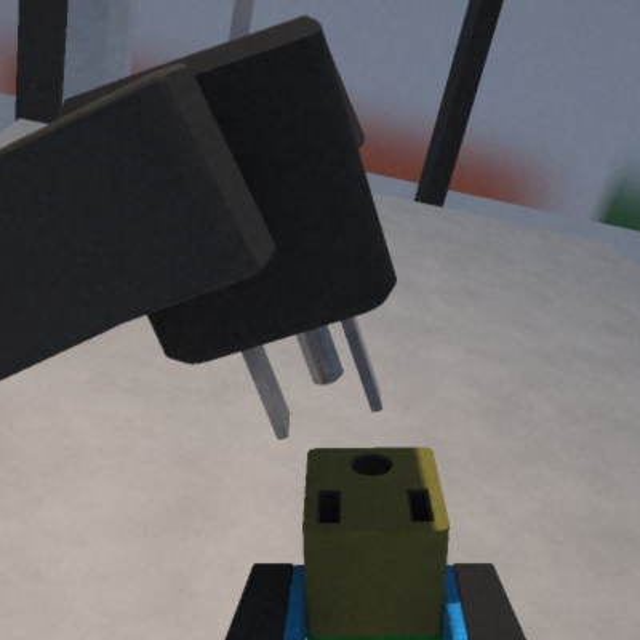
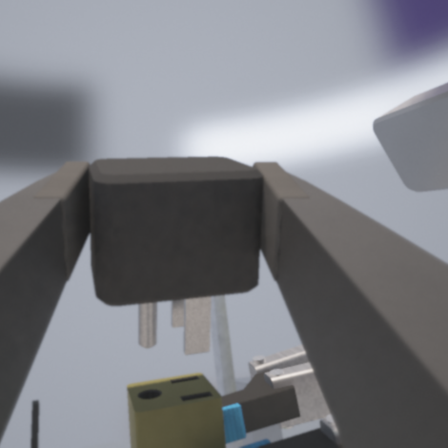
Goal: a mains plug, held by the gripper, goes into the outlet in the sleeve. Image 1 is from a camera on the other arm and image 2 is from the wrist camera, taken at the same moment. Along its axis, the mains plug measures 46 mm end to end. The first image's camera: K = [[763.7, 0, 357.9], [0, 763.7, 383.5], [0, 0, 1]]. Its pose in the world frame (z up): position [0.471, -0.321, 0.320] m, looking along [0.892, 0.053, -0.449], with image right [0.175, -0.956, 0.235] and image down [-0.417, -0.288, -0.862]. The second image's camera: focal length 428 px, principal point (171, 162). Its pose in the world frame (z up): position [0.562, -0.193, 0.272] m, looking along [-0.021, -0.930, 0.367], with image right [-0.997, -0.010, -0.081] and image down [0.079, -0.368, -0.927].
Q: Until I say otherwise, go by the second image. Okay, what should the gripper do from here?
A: Tilt the mains plug's tail end 5° left and 17° to the far side, pivoting on its tip. Move the mains plug 0.6 mm left and 6.1 mm to the far side. Then slide it straight in.
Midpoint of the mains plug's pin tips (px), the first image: (329, 397)
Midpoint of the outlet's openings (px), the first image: (373, 485)
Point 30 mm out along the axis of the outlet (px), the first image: (375, 288)
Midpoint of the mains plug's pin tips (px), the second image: (170, 341)
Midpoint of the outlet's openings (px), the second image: (171, 390)
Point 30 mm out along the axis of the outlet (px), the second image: (162, 275)
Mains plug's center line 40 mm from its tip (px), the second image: (171, 188)
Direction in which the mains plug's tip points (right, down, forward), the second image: [-0.01, 0.99, 0.15]
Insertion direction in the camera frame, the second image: [0.08, 0.99, -0.14]
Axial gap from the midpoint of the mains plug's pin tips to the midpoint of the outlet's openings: 14.1 mm
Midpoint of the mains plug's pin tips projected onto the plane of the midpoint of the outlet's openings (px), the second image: (174, 399)
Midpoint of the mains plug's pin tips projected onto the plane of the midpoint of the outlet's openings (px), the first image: (331, 484)
